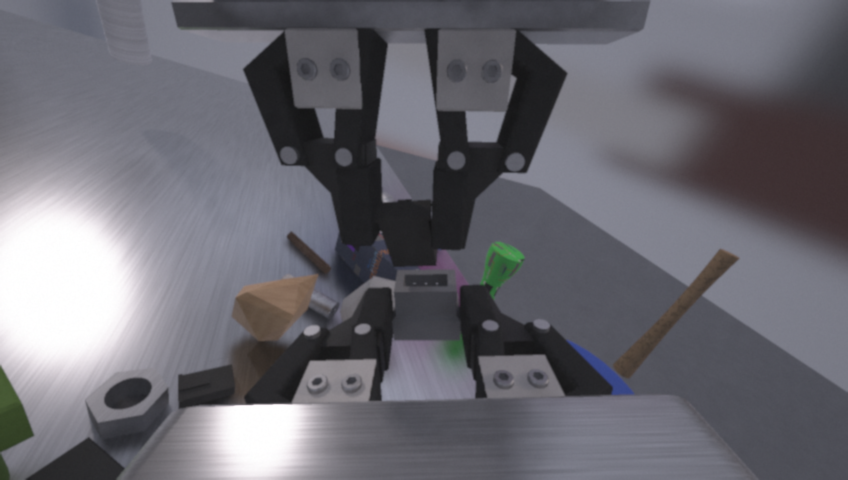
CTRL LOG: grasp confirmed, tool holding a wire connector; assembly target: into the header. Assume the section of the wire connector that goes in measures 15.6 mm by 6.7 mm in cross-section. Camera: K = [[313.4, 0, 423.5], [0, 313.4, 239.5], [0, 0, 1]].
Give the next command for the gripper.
Swing the wire connector's rear end 7° right and 18° away from the camera, pivoting on its tip. Twist it 4° counterclockwise, as seen from its rear end. Shift the wire connector 3.3 mm right and 2.9 mm towards the camera. Then slide it straight in.

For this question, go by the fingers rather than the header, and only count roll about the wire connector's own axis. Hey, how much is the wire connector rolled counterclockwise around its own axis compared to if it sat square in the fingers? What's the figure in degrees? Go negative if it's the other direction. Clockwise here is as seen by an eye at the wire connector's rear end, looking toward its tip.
0

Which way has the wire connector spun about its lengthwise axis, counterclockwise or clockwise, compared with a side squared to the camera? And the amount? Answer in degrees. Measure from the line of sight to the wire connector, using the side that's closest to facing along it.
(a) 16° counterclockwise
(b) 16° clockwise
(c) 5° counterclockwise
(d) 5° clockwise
b

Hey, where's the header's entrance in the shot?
(425, 280)

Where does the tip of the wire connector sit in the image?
(415, 259)

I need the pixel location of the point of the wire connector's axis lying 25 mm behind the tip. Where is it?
(402, 209)

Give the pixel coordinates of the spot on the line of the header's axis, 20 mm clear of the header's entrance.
(423, 232)

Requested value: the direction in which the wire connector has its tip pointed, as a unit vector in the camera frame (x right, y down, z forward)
[0.14, 0.67, 0.73]

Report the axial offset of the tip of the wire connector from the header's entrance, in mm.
7.4 mm

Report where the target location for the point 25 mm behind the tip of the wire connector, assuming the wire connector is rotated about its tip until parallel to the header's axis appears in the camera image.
(412, 195)

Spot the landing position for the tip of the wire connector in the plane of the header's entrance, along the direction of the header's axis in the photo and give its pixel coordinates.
(416, 276)
